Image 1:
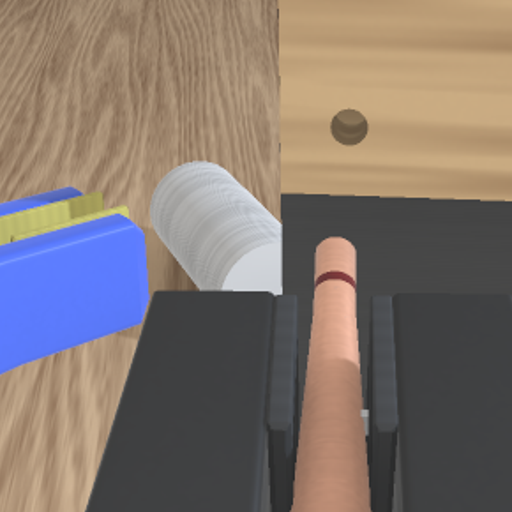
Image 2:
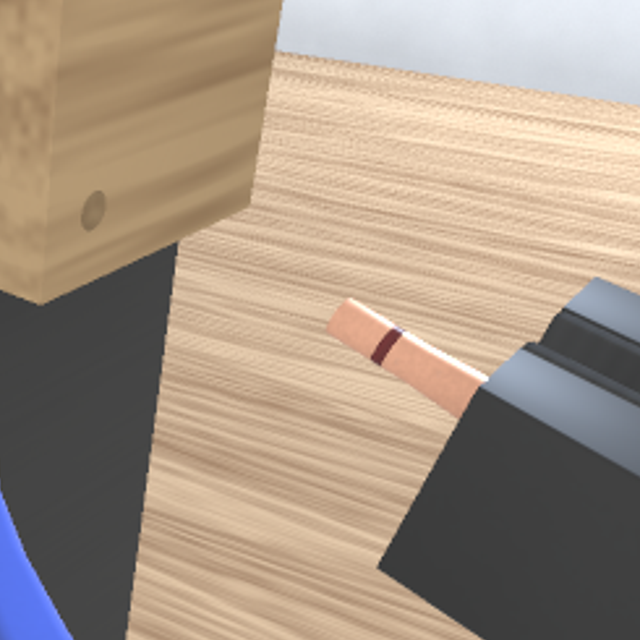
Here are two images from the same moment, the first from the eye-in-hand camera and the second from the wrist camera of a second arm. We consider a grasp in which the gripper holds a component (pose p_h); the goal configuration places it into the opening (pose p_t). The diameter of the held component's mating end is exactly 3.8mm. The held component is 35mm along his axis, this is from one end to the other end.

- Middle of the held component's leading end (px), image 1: [335, 252]
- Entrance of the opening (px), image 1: [349, 127]
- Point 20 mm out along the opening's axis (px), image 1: [341, 192]
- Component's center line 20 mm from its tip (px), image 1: [332, 409]
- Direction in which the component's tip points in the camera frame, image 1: [0.00, -0.75, 0.66]
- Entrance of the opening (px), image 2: [93, 210]
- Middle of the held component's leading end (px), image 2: [337, 314]
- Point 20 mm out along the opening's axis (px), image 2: [261, 262]
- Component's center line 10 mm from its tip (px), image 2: [433, 373]
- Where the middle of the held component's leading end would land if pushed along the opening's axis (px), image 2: [90, 234]
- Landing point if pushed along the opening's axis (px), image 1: [347, 149]
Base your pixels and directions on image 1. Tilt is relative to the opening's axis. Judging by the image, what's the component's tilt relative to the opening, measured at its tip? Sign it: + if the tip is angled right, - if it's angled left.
-4°
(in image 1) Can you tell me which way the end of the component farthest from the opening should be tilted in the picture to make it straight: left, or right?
Left
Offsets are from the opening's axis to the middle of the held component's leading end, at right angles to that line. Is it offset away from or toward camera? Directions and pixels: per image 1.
Away
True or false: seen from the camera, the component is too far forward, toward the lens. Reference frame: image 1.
False
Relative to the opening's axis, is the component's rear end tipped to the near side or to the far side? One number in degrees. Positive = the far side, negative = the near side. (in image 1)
16
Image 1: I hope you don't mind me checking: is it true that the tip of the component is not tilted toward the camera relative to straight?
No
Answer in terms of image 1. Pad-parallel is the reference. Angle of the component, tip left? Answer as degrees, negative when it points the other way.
0
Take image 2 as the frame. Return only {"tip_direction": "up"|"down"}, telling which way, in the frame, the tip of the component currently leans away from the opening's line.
{"tip_direction": "up"}
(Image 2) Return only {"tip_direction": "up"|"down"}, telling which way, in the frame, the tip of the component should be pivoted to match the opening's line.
{"tip_direction": "down"}
